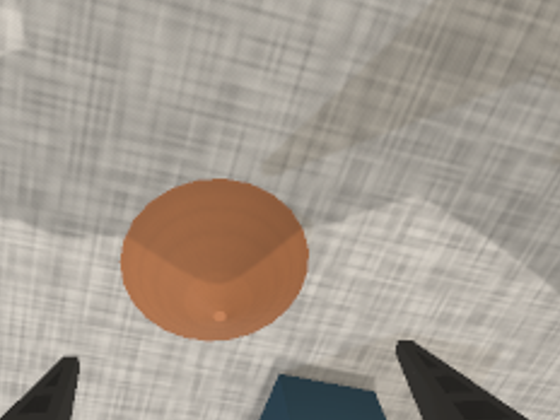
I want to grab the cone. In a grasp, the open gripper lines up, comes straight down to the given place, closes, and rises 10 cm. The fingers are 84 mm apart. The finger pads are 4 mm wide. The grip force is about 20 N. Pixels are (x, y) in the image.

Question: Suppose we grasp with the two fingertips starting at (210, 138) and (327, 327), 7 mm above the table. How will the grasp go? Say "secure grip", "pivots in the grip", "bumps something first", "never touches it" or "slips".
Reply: slips
